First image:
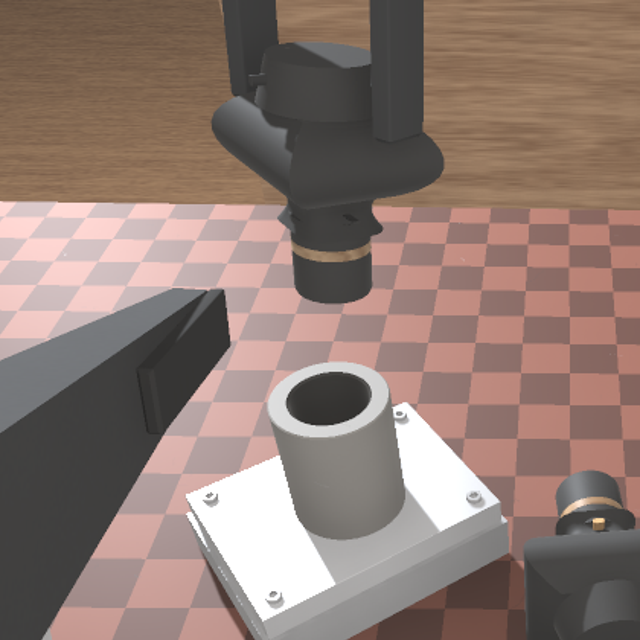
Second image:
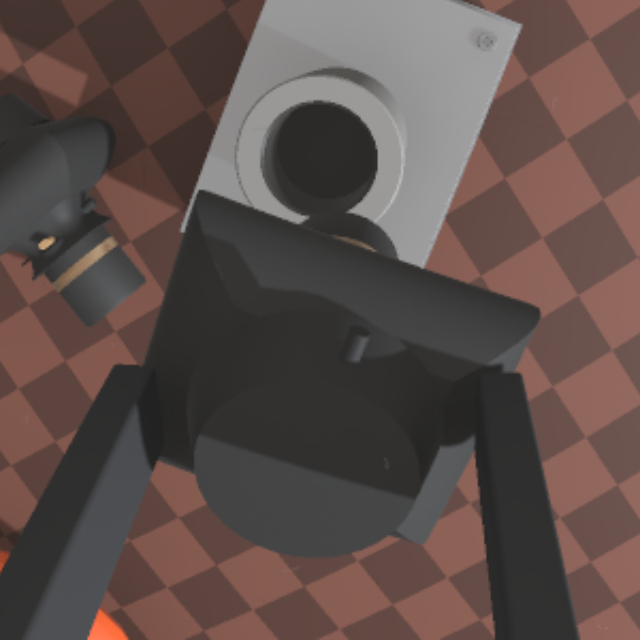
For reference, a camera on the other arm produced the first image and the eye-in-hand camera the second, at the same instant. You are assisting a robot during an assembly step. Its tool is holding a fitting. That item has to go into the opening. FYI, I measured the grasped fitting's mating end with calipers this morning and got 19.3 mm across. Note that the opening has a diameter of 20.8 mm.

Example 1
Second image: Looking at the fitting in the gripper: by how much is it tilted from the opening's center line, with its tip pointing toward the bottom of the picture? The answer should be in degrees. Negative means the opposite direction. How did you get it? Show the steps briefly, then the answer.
Tip at (339, 264)
50 mm back along its center line: (311, 441)
If it were straight, that would be at (301, 374)
The difference has a component of 70.1 px toward the bottom of the picture
At about 8.13 px/mm, that's 70.1 / 8.13 = 8.6 mm
Its back end leans asin(8.6 / 50) = 10° that way, so its tip points toward the top of the picture
=> -10
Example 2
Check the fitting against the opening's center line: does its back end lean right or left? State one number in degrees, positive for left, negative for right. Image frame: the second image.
-1
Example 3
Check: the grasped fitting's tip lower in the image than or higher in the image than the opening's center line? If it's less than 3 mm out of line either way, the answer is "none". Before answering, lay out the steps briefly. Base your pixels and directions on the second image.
Tip at (339, 264), opening at (318, 159)
Gap along the axis ≈ 24.2 mm
Pushed straight in, it lands at (350, 233)
Its miss has a component of 72.9 px toward the bottom of the picture
Scale that way ≈ 5.28 px/mm
Offset = 72.9 / 5.28 = 13.8 mm
=> Lower
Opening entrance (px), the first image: (329, 397)
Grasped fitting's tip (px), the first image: (333, 288)
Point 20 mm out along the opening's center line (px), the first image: (316, 335)
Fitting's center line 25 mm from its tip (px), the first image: (328, 192)
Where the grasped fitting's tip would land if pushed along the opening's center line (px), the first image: (347, 363)
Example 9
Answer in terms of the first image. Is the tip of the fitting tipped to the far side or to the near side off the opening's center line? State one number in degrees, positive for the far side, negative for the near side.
-7
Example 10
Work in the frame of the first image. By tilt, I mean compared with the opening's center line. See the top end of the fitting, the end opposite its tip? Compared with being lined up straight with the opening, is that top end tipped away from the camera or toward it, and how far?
Away from the camera, 7 degrees.
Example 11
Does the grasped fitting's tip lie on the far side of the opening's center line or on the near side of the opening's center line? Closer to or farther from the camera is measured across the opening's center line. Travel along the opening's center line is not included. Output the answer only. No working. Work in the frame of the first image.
Far side
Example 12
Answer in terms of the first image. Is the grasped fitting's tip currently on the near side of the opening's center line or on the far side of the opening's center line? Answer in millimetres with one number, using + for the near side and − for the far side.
-13.5
